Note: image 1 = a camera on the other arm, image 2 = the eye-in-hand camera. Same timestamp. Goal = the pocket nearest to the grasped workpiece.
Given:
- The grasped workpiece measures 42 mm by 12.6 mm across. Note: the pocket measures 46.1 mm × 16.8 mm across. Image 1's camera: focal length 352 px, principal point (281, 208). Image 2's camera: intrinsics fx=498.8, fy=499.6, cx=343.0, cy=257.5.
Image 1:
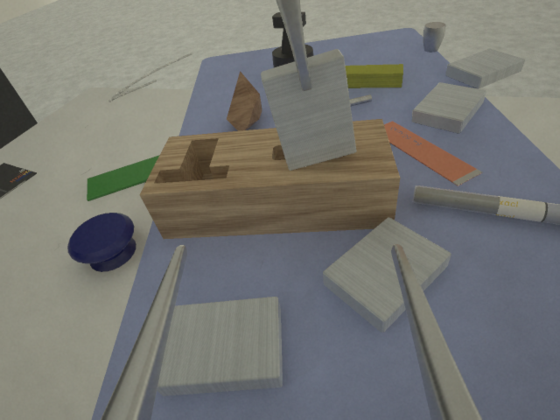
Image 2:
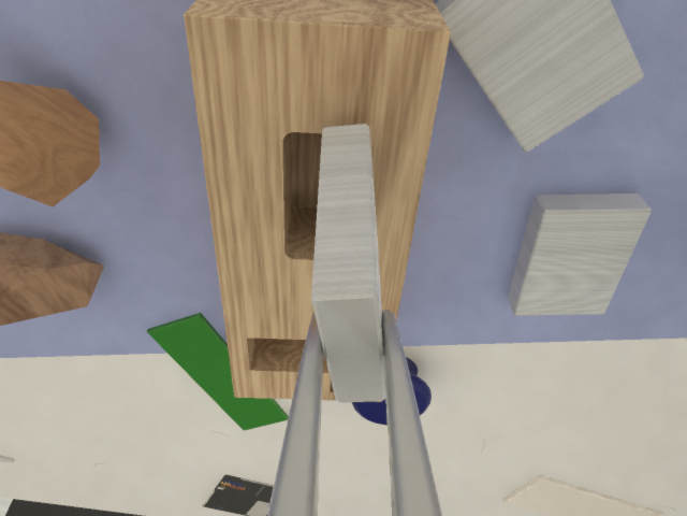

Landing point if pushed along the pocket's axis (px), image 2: (352, 181)
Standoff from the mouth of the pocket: 2.7 mm

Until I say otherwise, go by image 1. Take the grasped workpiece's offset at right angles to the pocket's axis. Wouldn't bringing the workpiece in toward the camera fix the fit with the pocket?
No

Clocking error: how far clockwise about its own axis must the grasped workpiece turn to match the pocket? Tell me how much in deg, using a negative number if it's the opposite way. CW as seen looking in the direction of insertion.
9

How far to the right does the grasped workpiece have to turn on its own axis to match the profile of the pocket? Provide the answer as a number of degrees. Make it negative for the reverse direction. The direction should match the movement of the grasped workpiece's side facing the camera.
-9
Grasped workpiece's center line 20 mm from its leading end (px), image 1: (314, 128)

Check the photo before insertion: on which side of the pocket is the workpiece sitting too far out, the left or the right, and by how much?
The right, 7.9 mm

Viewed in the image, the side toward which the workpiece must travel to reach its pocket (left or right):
Left
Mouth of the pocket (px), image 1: (307, 150)
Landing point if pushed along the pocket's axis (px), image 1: (321, 160)
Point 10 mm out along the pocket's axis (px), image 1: (306, 137)
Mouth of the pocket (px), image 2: (310, 202)
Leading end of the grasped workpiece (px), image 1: (320, 156)
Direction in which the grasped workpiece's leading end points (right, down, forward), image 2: [0.01, -0.73, 0.68]
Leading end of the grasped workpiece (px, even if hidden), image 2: (352, 186)

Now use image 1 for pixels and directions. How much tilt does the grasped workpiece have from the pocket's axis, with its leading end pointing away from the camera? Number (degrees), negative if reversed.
-1

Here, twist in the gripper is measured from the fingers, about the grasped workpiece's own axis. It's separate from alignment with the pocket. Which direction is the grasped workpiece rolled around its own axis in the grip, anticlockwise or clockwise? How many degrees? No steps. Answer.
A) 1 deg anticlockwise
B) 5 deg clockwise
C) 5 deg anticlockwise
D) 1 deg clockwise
C
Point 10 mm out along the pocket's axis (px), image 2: (309, 221)

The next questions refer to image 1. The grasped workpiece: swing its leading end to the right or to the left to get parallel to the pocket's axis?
Left

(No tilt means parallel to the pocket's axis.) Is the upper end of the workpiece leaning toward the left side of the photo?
Yes
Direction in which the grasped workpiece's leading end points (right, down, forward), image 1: [0.25, 0.71, 0.66]
